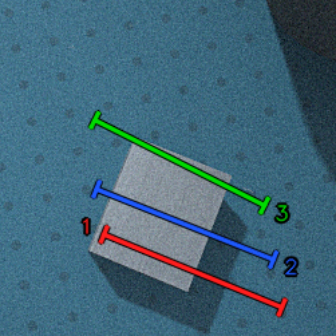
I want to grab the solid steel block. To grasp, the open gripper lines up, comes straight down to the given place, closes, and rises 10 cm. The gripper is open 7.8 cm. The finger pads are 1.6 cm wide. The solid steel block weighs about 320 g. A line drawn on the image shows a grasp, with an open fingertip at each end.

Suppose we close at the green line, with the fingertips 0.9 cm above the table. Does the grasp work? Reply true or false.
true
